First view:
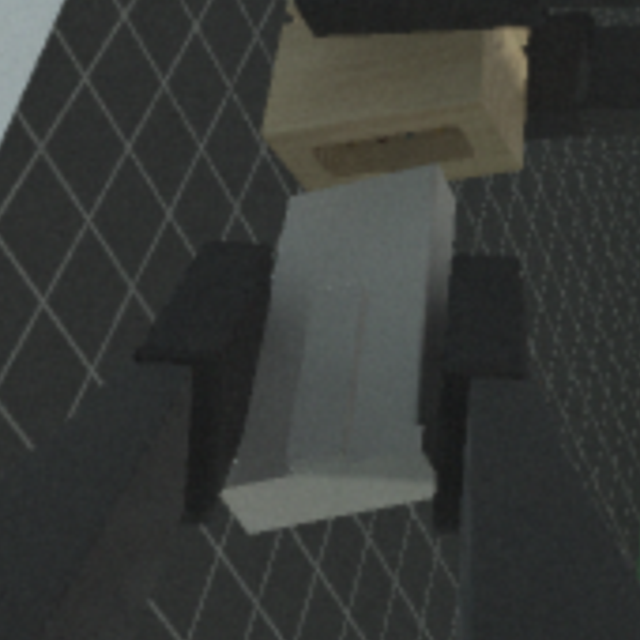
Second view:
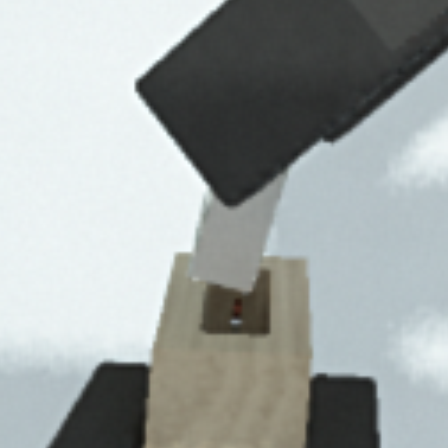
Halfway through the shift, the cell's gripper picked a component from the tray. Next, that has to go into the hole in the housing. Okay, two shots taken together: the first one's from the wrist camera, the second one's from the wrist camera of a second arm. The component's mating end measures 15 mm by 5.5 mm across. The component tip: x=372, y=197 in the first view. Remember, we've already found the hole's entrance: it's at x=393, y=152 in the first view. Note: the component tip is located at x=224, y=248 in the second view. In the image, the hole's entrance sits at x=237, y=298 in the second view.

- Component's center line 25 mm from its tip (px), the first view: x=340, y=438
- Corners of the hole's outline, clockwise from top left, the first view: x=307, y=148, x=457, y=124, x=478, y=156, x=332, y=178
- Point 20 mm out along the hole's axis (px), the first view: x=368, y=358
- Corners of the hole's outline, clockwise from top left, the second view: x=209, y=265, x=272, y=268, x=270, y=335, x=198, y=332
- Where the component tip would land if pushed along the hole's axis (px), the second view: x=221, y=287
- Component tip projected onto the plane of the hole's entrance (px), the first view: x=377, y=164
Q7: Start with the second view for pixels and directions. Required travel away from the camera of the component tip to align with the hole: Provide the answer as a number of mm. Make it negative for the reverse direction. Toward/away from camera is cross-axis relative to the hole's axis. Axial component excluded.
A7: -2
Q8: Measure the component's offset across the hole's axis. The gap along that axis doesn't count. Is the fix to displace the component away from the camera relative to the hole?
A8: No
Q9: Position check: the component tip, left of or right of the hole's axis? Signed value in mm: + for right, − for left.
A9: -2
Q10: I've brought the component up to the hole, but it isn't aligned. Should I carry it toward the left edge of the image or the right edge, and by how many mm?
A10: The right edge, 2 mm
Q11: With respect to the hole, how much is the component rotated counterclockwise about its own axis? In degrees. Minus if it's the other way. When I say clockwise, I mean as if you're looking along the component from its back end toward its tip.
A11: 0
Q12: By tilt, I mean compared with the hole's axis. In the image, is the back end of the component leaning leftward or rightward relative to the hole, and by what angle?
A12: Rightward, 12°
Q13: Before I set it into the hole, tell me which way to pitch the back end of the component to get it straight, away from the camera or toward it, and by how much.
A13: Away from the camera by 6°
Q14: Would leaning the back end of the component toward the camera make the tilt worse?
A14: Yes
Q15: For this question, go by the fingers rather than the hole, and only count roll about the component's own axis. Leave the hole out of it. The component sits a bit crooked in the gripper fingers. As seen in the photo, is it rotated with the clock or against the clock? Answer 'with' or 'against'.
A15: against
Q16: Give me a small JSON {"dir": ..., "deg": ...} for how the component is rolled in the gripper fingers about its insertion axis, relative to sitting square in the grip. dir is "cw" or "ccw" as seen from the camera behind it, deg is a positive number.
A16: {"dir": "ccw", "deg": 22}
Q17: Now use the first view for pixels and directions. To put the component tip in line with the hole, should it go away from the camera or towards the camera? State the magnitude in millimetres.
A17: Towards, 2 mm
